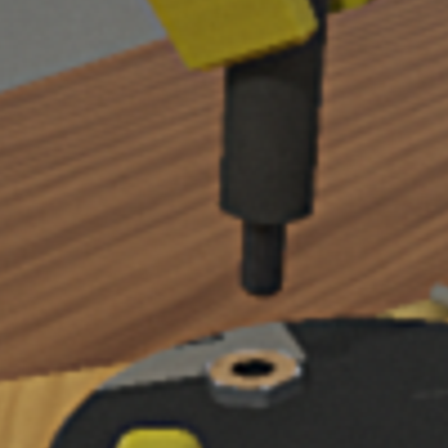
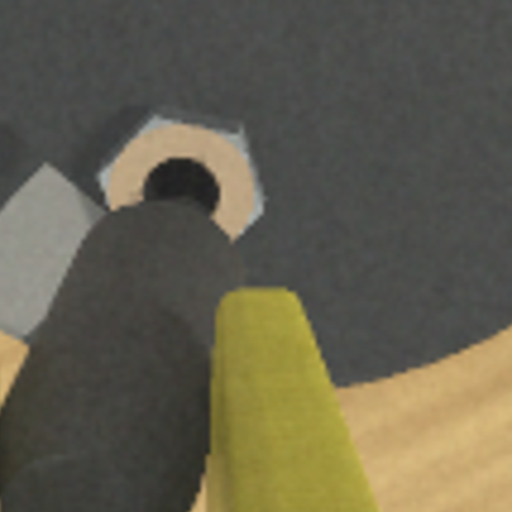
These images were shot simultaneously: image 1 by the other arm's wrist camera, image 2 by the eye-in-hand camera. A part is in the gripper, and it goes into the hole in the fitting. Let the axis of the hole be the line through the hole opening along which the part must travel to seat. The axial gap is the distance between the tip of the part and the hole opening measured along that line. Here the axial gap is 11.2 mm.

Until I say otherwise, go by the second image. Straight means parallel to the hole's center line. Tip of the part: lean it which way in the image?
Left
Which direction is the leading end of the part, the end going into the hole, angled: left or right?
right
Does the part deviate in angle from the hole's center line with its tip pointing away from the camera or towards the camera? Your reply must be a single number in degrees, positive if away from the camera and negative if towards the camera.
+4
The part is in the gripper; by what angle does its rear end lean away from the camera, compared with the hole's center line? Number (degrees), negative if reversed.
-4
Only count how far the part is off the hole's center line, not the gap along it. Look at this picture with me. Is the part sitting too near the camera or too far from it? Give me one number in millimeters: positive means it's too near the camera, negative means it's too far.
+2 mm
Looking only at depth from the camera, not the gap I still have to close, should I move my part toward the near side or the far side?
Toward the far side.
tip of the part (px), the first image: (260, 291)
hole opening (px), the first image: (253, 368)
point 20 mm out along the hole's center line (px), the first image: (245, 221)
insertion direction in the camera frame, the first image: [0.02, 0.88, 0.48]
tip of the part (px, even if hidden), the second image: (179, 228)
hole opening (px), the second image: (181, 193)
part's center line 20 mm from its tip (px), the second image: (140, 336)
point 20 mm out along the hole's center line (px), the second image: (165, 309)
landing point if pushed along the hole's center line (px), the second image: (186, 168)
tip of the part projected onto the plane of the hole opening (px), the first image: (264, 373)
